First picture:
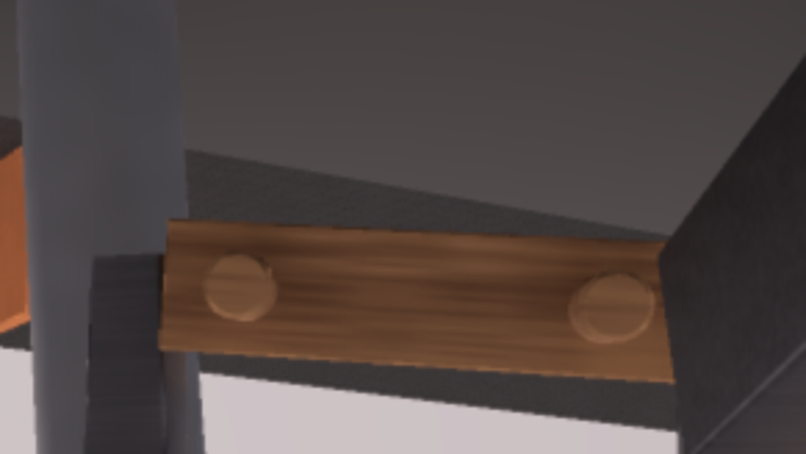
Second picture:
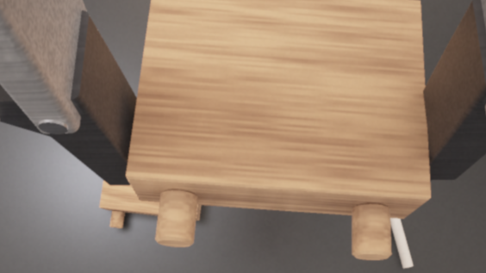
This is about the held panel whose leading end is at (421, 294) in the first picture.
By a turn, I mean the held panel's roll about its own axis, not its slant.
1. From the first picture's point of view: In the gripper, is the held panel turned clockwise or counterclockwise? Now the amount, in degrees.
clockwise, 6 degrees
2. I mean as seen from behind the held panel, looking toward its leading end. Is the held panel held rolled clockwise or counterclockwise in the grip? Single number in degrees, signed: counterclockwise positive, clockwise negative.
6
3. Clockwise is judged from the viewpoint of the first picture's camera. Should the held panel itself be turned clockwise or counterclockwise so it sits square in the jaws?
counterclockwise
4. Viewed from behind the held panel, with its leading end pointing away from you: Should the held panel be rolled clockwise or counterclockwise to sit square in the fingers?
clockwise
